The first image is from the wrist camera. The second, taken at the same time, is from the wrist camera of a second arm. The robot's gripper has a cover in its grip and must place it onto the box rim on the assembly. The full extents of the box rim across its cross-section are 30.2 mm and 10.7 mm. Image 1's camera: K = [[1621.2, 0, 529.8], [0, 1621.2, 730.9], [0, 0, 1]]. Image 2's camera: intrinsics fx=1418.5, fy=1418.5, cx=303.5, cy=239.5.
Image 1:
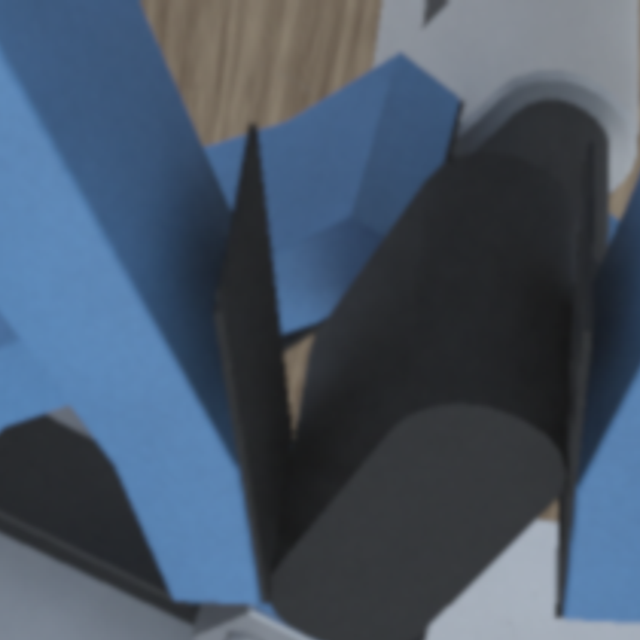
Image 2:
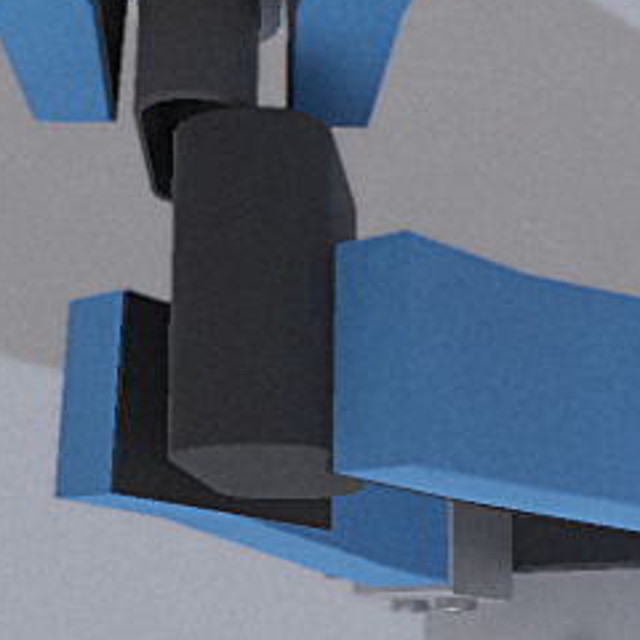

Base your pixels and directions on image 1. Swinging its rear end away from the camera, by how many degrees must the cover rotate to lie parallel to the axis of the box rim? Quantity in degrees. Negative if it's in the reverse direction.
1
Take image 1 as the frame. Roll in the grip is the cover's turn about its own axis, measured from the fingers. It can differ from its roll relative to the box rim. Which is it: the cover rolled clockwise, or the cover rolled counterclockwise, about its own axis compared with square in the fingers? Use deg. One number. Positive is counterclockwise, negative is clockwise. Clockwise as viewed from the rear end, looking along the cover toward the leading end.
-30
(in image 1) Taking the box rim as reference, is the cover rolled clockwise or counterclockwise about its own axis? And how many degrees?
Counterclockwise, 9°
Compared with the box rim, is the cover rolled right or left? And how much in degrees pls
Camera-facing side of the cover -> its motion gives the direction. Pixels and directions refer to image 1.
Left, 9°
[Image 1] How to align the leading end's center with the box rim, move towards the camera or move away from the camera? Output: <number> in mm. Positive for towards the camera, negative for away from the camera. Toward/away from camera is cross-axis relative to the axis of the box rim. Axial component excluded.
-6.3
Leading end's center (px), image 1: (438, 293)
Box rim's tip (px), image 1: (476, 344)
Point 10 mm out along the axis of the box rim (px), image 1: (470, 423)
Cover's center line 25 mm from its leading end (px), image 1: (412, 503)
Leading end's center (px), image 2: (271, 173)
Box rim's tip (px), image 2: (199, 155)
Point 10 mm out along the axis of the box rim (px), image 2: (195, 257)
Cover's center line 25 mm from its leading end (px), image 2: (272, 432)
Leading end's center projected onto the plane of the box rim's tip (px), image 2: (272, 167)
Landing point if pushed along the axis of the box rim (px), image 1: (438, 289)
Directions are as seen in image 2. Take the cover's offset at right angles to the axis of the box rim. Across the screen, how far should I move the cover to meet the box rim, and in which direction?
7.0 mm to the left
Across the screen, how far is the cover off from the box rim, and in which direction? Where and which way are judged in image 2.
7.0 mm to the right
